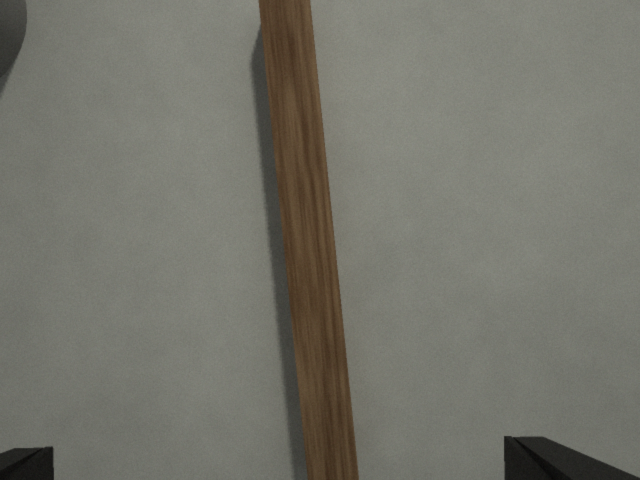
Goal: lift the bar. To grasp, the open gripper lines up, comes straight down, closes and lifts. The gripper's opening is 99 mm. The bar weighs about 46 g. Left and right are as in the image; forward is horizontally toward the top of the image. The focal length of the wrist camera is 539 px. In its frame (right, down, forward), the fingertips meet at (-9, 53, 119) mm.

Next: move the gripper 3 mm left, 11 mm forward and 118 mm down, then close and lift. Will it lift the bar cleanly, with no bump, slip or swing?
Yes

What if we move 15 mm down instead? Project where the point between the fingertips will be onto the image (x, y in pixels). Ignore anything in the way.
(283, 453)

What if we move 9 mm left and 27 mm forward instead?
(239, 358)

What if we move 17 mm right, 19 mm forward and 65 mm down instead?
(344, 337)
